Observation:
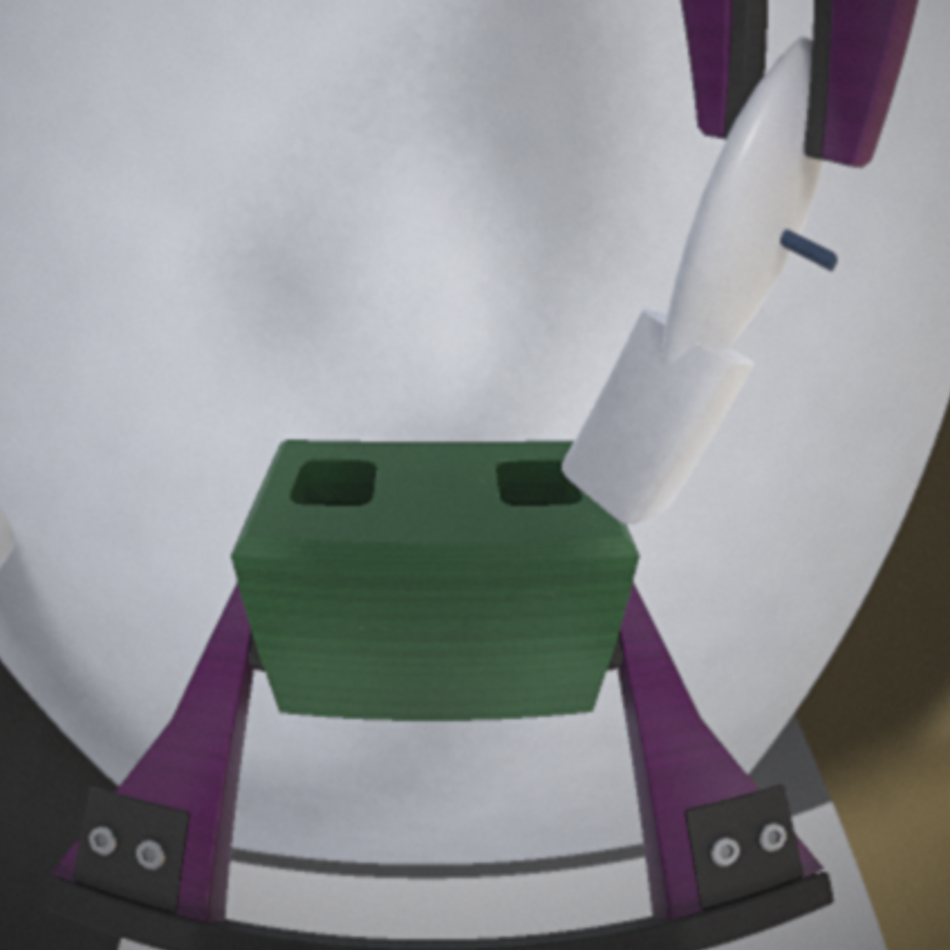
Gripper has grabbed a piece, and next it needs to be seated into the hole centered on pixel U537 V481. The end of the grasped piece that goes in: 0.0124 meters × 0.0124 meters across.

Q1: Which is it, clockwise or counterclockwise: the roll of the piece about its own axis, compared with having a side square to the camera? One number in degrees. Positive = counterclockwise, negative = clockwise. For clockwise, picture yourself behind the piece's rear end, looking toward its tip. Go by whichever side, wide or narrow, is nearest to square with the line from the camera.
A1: -19

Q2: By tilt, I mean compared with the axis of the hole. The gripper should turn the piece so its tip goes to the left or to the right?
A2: So the tip goes to the right.

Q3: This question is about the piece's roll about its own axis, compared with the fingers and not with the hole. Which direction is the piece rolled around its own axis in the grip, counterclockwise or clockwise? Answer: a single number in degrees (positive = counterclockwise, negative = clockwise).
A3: +13

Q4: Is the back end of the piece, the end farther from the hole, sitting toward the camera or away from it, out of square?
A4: Away from it

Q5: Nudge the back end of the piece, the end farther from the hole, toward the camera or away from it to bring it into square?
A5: Toward the camera

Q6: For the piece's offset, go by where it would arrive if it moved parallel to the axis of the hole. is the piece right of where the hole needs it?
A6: yes

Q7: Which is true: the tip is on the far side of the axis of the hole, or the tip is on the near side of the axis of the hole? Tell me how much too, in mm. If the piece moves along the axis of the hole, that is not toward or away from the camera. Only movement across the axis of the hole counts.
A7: near side, 16.1 mm

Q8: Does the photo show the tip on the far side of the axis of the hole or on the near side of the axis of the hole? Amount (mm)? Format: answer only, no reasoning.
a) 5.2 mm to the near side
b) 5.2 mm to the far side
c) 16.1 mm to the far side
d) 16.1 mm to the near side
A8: d

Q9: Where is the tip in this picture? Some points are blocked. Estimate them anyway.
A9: [615, 489]

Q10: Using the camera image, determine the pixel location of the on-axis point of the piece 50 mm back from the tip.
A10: [800, 110]

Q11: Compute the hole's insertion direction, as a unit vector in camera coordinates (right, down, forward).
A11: [-0.01, 0.93, 0.36]

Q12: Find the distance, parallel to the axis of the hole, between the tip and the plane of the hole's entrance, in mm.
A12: 11.1 mm

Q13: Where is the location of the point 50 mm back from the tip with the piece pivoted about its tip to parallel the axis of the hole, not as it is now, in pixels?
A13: [660, 56]

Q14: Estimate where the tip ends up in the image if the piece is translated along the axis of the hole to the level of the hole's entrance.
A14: [601, 555]
